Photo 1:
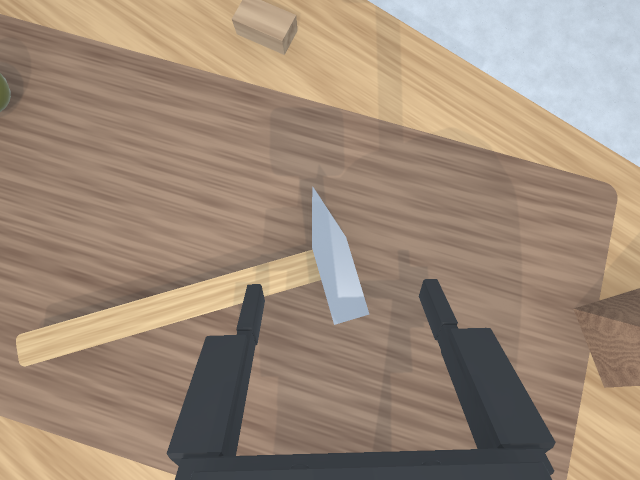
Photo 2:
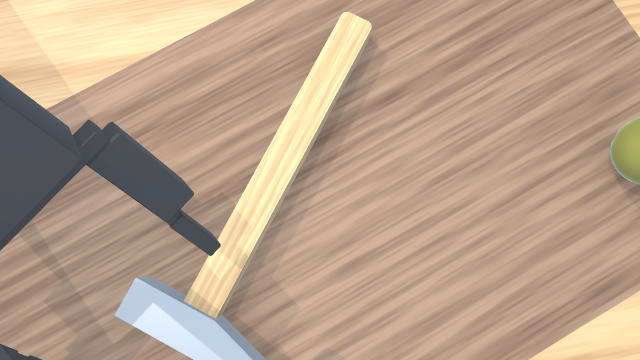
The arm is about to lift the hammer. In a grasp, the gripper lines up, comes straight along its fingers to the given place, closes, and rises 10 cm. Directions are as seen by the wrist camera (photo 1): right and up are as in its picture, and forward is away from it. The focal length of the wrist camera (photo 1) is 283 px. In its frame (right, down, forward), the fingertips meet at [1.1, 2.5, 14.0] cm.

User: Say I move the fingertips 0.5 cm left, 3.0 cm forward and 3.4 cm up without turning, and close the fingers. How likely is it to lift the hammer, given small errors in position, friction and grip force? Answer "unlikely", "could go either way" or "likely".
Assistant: likely
